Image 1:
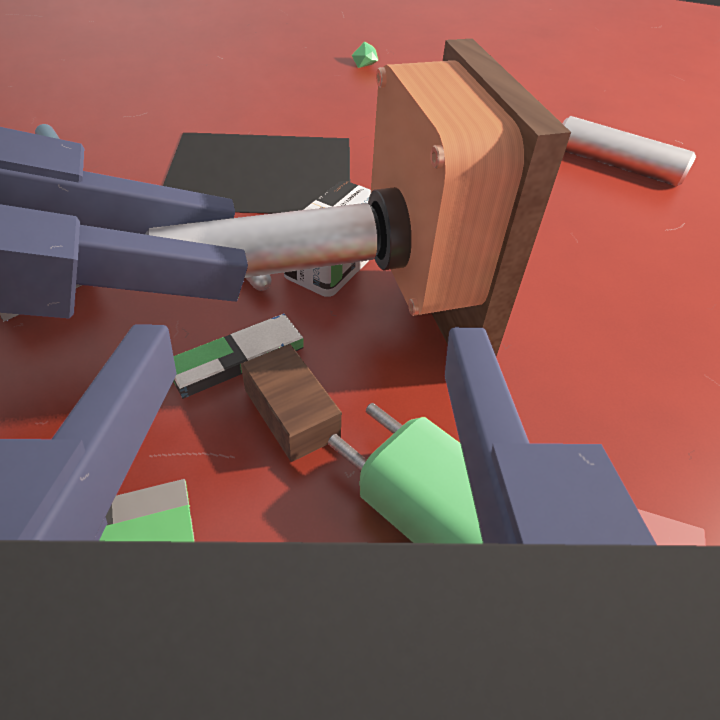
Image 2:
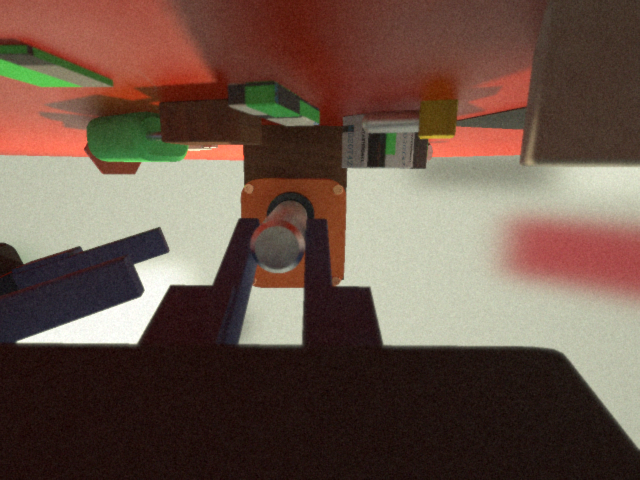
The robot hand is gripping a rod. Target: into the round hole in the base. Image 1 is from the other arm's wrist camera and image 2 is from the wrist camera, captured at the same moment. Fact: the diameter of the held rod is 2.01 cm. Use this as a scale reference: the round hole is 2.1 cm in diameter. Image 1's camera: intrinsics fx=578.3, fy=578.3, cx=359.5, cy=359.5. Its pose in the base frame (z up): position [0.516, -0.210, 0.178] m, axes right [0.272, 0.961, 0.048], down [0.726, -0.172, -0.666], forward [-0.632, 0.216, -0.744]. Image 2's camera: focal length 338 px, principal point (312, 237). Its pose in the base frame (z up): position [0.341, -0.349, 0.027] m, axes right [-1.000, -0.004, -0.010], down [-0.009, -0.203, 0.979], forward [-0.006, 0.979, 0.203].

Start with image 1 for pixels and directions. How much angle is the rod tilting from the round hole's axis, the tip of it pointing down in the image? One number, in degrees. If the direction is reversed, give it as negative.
0.1
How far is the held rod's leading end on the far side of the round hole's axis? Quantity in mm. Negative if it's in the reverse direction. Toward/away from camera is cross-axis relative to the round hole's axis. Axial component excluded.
-0.2
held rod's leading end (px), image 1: (374, 231)
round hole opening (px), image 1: (377, 230)
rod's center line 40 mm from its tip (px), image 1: (262, 245)
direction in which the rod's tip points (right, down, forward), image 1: [0.96, -0.17, 0.22]
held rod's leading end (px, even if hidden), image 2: (290, 217)
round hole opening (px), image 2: (290, 216)
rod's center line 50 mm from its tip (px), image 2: (283, 233)
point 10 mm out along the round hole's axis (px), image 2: (289, 219)
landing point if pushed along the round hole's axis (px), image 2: (290, 216)
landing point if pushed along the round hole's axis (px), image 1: (377, 230)
